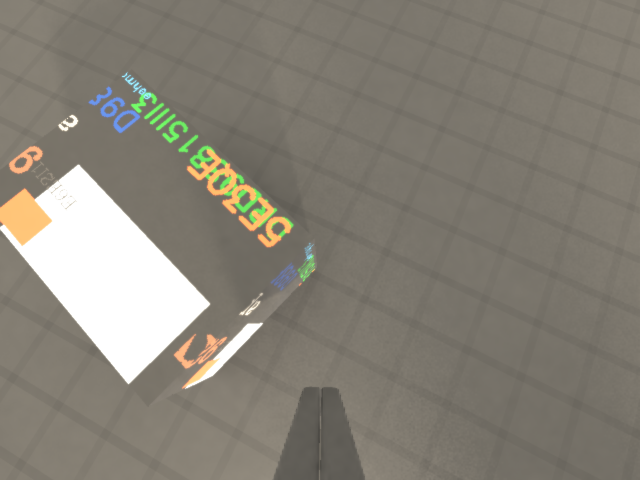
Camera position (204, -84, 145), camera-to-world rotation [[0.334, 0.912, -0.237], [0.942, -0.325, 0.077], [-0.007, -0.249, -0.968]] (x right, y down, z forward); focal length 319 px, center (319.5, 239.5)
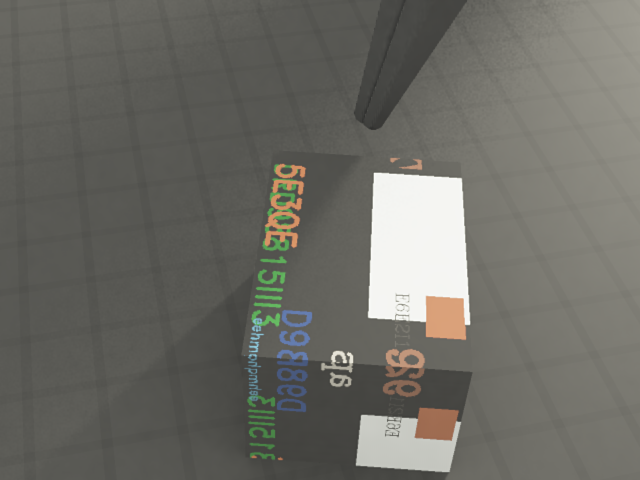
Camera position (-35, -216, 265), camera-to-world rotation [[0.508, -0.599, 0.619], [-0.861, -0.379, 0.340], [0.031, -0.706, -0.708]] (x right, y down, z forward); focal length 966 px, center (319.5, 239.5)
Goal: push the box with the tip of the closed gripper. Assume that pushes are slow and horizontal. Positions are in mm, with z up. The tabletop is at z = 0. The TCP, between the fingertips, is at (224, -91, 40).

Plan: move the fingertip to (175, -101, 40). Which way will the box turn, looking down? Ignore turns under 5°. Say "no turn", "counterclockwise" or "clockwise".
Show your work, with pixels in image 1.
The push goes from (320, 393) to (243, 255).
In image 1, it goes mostly up.
The center of mass is at (175, 236). Projected to the push's height, it's at (157, 225).
The push's line passes right of the center of mass.
Pushing up, right of the center of mass, turns it counterclockwise.
Answer: counterclockwise

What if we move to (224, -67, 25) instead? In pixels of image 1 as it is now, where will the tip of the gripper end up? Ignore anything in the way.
(385, 359)

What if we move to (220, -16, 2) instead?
(480, 303)

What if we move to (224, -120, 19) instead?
(246, 409)
